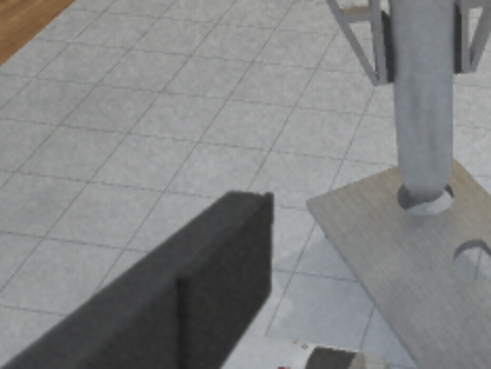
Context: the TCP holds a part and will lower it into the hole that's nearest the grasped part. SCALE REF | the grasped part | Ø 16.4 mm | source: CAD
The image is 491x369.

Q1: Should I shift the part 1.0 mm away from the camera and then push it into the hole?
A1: No. That move goes the wrong way. Move the part 1.0 mm toward the camera. Then push it straight in.
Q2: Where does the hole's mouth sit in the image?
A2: (425, 195)
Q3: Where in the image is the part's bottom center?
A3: (425, 190)
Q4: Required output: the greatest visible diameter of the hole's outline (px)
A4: 57 px
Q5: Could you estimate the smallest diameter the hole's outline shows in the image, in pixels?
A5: 38 px
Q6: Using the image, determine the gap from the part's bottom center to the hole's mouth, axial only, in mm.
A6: 1.3 mm
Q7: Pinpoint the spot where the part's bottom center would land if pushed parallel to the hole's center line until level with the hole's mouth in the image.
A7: (426, 193)
